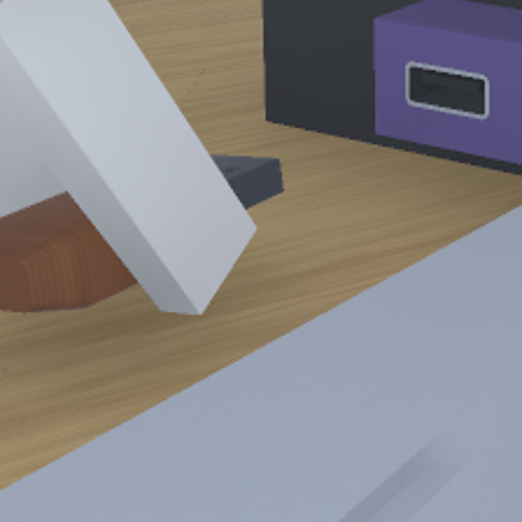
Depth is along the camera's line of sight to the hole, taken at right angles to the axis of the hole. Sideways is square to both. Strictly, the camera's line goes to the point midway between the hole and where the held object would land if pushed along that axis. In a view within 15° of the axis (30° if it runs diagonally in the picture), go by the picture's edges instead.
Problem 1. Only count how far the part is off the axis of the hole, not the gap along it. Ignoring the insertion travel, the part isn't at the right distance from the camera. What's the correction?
Bring it closer to the camera.
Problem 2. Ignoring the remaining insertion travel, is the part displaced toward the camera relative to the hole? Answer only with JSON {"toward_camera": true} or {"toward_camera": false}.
{"toward_camera": false}
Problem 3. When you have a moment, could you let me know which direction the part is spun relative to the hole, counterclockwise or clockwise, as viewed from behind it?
Counterclockwise
